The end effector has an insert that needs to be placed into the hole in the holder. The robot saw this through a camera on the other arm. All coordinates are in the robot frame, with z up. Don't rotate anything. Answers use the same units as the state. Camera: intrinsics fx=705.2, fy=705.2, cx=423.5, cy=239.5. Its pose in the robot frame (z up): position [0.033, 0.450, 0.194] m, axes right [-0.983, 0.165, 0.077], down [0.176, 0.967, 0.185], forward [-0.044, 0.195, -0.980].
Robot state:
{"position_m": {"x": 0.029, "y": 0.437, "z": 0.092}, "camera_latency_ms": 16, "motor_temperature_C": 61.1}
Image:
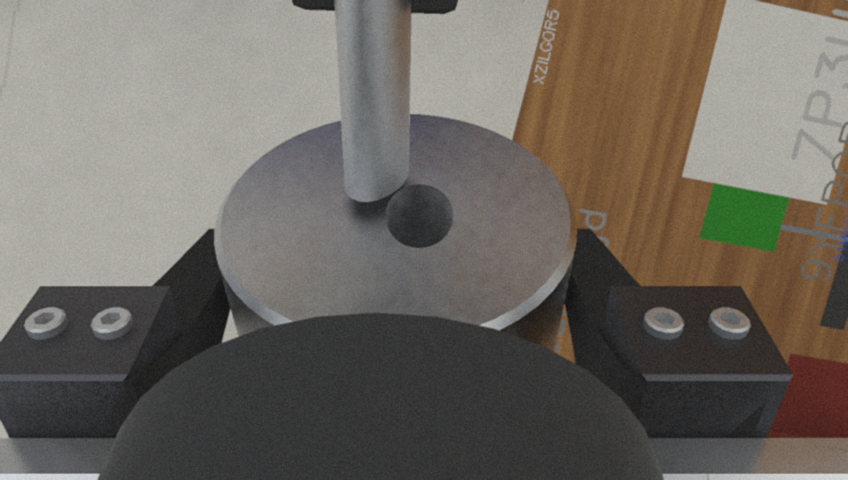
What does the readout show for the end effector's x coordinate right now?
0.029 m
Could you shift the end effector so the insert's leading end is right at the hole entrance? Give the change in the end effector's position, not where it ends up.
{"x": -0.006, "y": 0.006, "z": 0.005}
